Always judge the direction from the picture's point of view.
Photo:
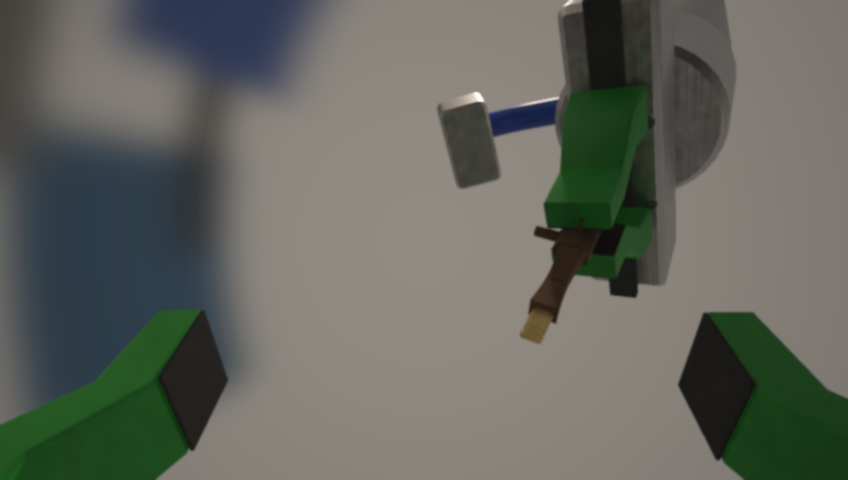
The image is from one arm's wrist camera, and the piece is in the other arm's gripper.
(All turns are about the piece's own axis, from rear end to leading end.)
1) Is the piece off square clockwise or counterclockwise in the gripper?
Clockwise
